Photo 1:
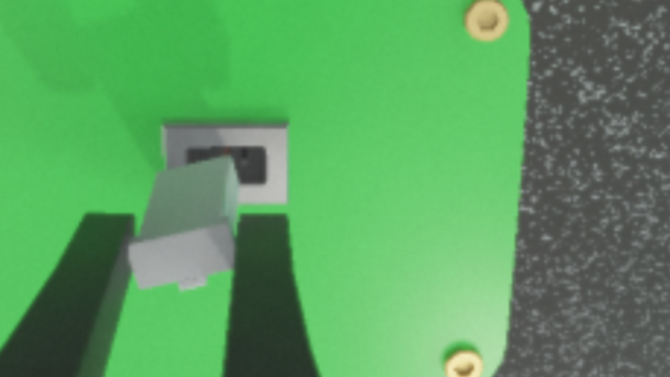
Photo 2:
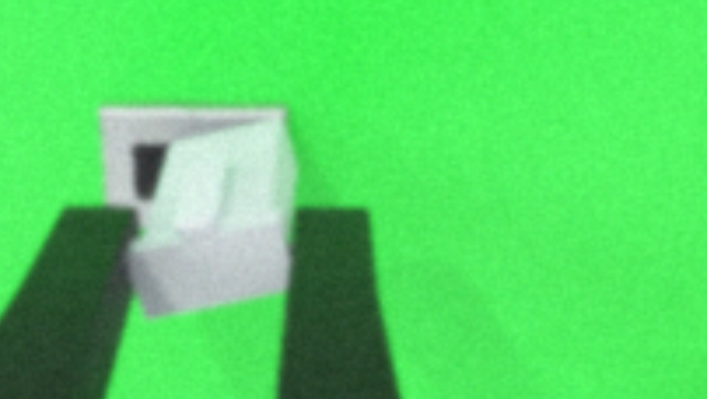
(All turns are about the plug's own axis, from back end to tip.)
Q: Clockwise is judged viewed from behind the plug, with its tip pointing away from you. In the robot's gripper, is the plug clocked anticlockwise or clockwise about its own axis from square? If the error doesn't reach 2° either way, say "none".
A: Anticlockwise

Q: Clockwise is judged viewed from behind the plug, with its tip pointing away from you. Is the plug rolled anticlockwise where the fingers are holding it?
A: Yes

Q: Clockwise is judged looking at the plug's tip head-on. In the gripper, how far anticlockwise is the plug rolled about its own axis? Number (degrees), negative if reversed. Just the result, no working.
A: -14
